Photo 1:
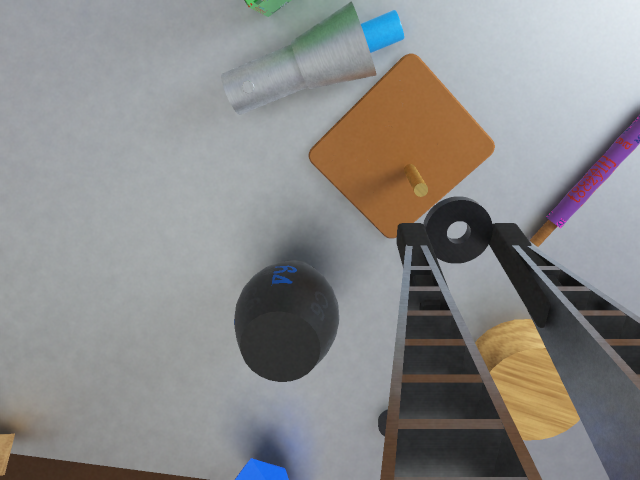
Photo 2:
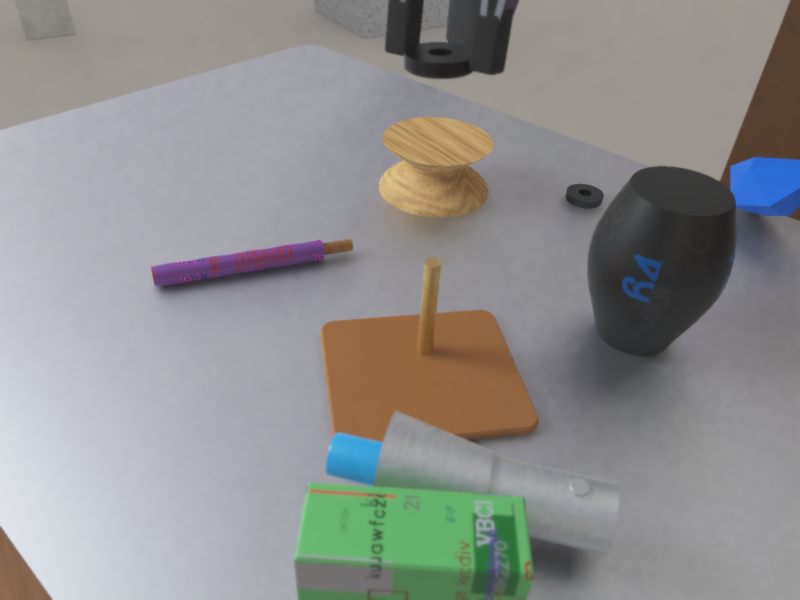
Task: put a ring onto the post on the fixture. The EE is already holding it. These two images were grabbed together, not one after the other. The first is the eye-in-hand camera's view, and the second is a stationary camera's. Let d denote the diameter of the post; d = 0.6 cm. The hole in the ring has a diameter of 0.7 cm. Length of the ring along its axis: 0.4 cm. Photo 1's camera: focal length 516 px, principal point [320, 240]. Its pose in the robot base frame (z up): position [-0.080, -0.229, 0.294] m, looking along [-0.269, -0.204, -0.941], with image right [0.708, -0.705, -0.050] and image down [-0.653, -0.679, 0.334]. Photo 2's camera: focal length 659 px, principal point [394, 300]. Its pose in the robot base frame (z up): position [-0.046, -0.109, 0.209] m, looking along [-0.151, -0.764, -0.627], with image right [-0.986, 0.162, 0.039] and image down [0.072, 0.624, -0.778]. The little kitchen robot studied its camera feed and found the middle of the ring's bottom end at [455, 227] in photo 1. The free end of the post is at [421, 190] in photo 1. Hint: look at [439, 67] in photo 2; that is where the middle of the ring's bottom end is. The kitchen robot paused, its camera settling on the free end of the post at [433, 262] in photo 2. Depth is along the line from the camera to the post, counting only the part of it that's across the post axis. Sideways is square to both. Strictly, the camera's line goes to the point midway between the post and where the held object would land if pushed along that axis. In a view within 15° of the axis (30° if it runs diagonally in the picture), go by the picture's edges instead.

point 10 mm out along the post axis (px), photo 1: [424, 195]
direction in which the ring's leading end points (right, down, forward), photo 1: [0.00, -0.35, 0.94]
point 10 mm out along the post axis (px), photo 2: [435, 238]
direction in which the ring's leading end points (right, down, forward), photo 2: [-0.01, 0.80, 0.60]
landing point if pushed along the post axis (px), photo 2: [422, 268]
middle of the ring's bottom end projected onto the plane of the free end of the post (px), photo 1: [423, 177]
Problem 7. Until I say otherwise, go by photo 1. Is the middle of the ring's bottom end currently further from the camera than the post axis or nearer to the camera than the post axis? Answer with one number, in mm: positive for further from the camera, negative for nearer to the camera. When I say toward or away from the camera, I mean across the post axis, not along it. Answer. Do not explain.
-4.3
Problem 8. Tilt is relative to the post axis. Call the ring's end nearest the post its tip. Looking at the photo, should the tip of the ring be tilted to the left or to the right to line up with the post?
To the right.
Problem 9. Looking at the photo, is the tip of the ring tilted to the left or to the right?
To the left.
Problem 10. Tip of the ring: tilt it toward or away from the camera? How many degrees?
Away, 2°
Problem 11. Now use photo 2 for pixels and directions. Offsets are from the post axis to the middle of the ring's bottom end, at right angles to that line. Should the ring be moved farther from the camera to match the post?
Yes
